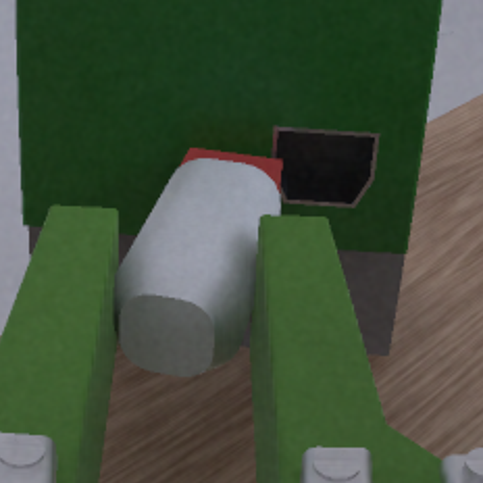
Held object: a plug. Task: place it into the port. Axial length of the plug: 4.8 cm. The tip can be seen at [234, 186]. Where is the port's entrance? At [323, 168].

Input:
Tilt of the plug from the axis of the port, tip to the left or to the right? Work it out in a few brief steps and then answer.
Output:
Tip at [234, 186]
30 mm back along its center line: [195, 272]
If it were straight, that would be at [223, 282]
The difference has a component of 28.6 px to the left
At about 6.64 px/mm, that's 28.6 / 6.64 = 4.3 mm
Its rear end leans asin(4.3 / 30) = 8° that way, so its tip points to the right
Final answer: right
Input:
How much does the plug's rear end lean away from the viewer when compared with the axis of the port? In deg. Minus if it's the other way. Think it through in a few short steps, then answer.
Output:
Tip at [234, 186]
30 mm back along its center line: [195, 272]
If it were straight, that would be at [223, 282]
The difference has a component of 7.7 px toward the viewer
At about 5.5 px/mm, that's 7.7 / 5.5 = 1.4 mm
Its rear end leans asin(1.4 / 30) = 3° that way, so its tip points away from the viewer
Final answer: -3
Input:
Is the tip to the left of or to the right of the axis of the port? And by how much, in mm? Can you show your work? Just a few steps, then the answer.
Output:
Tip at [234, 186], port at [323, 168]
Gap along the axis ≈ 1.5 mm
Pushed straight in, it lands at [234, 182]
Its miss has a component of 88.0 px to the left
Scale that way ≈ 5.71 px/mm
Offset = 88.0 / 5.71 = 15.4 mm
Final answer: left, 15.4 mm
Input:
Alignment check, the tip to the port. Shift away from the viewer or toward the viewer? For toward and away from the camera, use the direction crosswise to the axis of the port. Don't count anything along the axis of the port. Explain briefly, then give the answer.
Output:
Tip at [234, 186], port at [323, 168]
Gap along the axis ≈ 1.5 mm
Pushed straight in, it lands at [234, 182]
Its miss has a component of 16.3 px away from the viewer
Scale that way ≈ 5.02 px/mm
Offset = 16.3 / 5.02 = 3.2 mm
Final answer: toward
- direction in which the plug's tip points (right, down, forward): [0.21, -0.35, 0.91]
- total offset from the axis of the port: 15.8 mm
